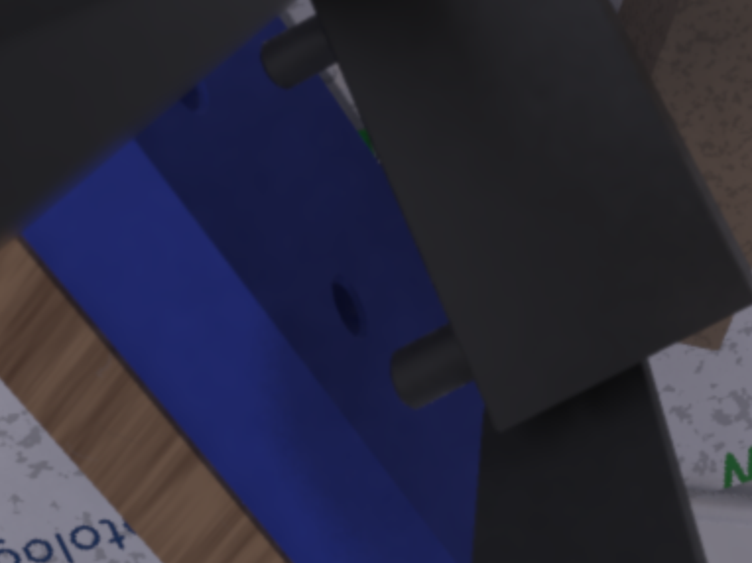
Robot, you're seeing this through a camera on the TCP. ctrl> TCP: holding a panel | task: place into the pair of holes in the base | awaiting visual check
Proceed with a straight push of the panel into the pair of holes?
Not yet. Tilt the panel's back end 3 deg to the far side, pivoting on its leading end. Roll it 32 deg counterclockwise, as seen from its back end. Move the panel 5.8 mm toward the top of the picture and 13.1 mm to the far side. Then slide it straight in.
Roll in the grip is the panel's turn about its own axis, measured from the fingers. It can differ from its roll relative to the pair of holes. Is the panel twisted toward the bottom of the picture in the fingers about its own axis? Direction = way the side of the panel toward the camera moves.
No
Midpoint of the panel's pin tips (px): [334, 217]
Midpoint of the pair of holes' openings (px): [271, 198]
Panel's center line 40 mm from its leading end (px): [633, 58]
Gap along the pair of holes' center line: 11.3 mm
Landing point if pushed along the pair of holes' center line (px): [251, 262]
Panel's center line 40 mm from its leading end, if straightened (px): [632, 55]
